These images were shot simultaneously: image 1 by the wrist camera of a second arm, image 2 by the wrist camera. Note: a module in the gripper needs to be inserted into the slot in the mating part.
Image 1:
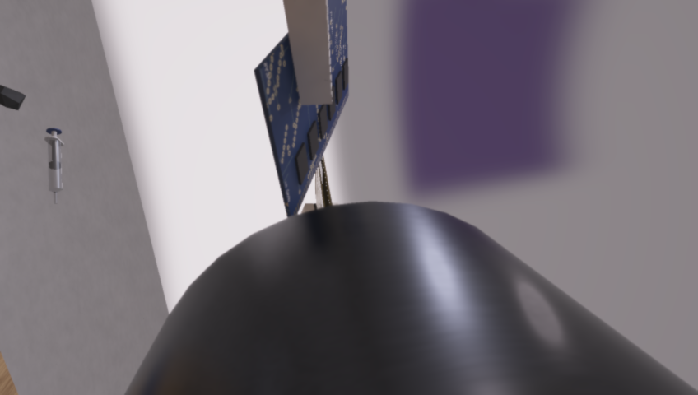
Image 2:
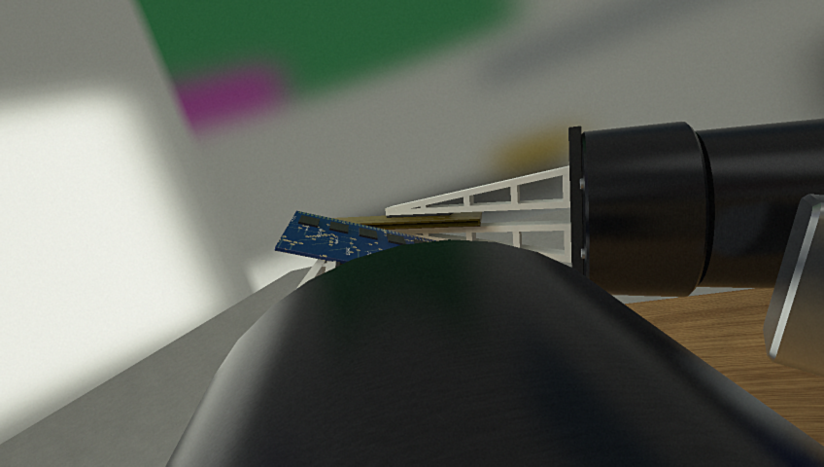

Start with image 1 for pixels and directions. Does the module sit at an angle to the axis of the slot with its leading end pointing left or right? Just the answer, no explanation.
right
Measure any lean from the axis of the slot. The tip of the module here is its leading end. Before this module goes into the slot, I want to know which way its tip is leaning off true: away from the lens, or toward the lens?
Away from the lens
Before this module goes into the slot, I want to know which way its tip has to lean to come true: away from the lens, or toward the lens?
Toward the lens
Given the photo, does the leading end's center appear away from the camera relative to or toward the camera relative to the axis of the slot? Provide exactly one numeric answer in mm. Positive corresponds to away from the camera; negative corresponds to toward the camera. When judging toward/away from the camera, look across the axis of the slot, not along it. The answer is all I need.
0
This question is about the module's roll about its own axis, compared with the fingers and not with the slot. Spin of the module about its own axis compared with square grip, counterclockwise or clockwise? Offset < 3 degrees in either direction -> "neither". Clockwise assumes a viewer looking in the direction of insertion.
clockwise
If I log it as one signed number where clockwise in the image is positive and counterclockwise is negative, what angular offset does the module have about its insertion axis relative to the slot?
19.2°
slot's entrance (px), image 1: [323, 181]
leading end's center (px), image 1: [324, 147]
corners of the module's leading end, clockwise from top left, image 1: [344, 97], [347, 98], [294, 220], [290, 220]
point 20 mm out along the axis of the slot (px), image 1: [324, 140]
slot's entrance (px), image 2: [394, 225]
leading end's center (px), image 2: [386, 231]
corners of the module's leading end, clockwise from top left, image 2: [301, 211], [465, 246], [464, 249], [300, 214]
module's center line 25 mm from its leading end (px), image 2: [390, 246]
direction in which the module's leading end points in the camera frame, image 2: [-0.13, -0.29, 0.95]
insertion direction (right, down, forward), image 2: [0.20, -0.20, 0.96]
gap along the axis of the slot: 17 mm
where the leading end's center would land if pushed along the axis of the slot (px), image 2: [394, 225]
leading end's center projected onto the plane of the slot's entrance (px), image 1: [324, 181]
